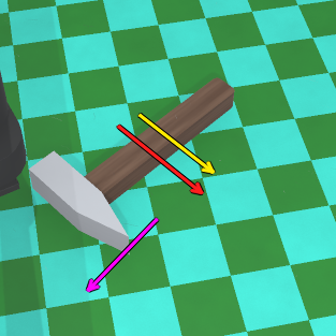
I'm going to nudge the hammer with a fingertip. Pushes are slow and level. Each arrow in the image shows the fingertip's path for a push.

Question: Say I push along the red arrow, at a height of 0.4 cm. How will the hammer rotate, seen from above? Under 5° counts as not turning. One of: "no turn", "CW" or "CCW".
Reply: CW
